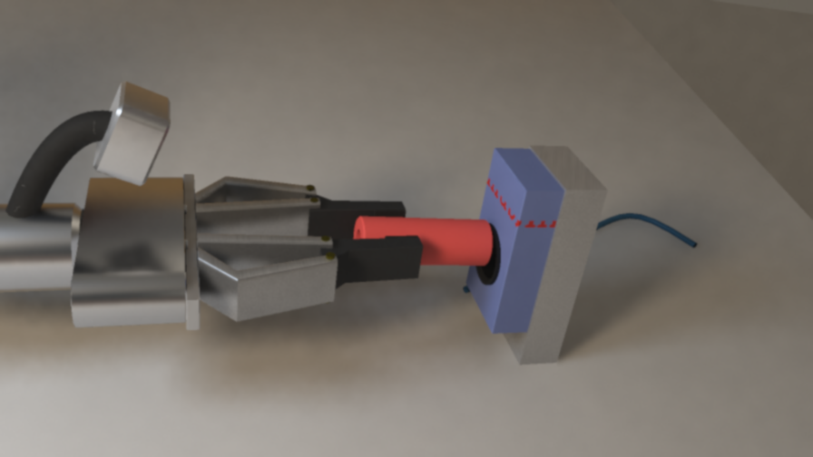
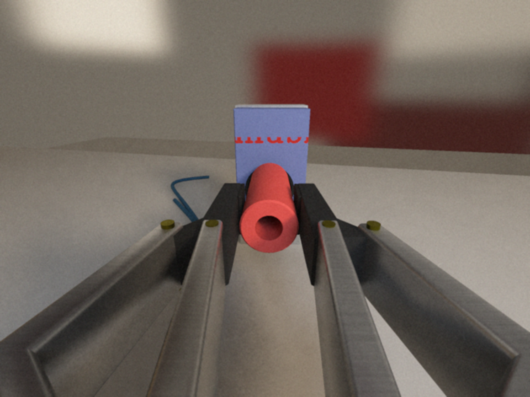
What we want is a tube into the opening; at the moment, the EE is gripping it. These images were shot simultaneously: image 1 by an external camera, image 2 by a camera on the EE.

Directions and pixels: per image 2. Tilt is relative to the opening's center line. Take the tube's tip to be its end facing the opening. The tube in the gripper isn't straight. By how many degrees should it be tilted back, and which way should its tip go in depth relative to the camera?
2°, tip toward the camera
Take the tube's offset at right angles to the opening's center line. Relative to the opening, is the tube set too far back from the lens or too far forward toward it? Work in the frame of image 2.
Too far forward toward the lens, 7.8 mm.
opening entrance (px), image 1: (485, 254)
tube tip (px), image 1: (483, 242)
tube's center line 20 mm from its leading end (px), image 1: (449, 242)
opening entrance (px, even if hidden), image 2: (269, 190)
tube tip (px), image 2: (269, 181)
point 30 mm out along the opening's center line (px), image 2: (269, 207)
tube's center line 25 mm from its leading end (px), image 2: (269, 192)
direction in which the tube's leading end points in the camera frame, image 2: [0.02, -0.35, 0.94]
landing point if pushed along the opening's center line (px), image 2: (269, 179)
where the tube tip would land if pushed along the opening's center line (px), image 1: (488, 242)
